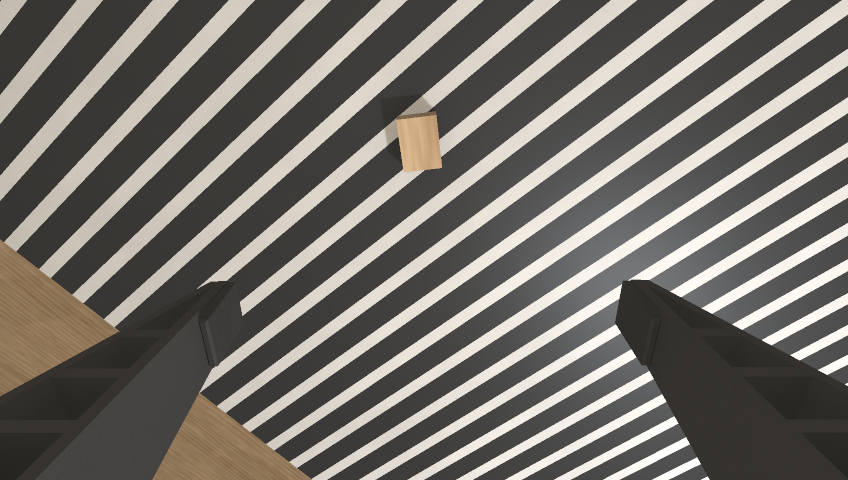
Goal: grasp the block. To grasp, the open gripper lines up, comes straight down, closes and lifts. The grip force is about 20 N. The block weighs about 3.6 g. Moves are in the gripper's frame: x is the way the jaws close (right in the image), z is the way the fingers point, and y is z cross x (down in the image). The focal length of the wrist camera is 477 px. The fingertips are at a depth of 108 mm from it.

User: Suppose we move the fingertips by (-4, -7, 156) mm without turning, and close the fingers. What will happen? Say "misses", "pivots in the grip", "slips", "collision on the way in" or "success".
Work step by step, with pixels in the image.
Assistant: Open fingertips: (337, 131) and (502, 130)
Their height above the table: 3 mm
Way in: clear.
The fingers overlap it by 8 mm from their tips.
Width at the pads: 20 mm
Once gripped, the pads press on it about 5° from head-on.
Weight: about 3.6 g
Center of mass: (419, 141), 5 mm horizontally from the middle of where it's gripped
The pads can hold that.
Answer: success
